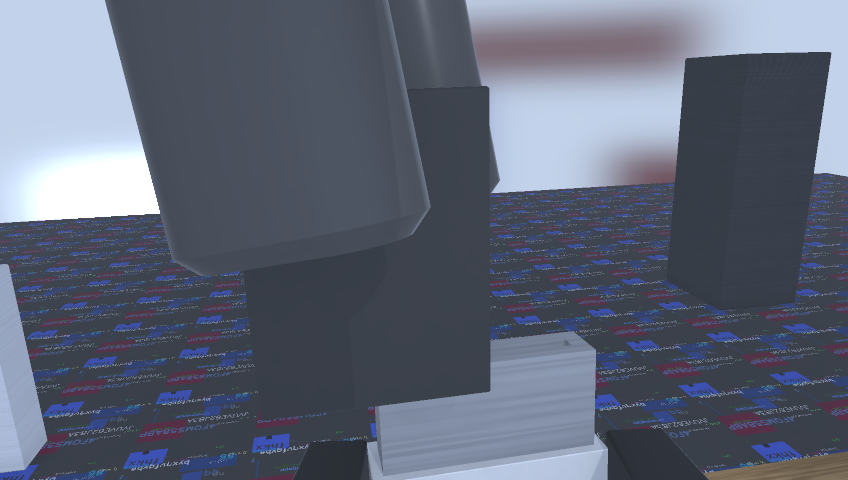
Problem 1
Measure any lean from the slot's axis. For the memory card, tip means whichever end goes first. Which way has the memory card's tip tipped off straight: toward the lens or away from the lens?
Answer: Away from the lens, by 3°.

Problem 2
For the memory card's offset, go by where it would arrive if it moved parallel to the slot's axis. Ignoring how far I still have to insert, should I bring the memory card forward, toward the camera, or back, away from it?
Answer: I should bring it back.

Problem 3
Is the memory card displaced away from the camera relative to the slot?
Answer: No

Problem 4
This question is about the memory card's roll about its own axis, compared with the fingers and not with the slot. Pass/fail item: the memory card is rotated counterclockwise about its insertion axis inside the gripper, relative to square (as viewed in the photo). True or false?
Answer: True

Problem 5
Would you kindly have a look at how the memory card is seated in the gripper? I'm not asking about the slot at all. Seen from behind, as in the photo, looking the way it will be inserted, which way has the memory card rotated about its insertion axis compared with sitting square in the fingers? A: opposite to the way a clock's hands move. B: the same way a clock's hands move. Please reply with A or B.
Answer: A

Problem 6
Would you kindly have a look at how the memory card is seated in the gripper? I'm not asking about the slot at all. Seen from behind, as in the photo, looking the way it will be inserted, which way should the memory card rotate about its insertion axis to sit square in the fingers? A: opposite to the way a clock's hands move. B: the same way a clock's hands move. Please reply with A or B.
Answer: B

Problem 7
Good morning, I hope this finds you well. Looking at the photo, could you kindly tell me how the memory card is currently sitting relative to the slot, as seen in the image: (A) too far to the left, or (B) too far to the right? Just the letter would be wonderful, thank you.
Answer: A

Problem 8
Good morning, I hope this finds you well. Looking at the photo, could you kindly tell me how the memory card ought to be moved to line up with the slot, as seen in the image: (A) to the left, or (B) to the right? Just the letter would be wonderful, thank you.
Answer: B
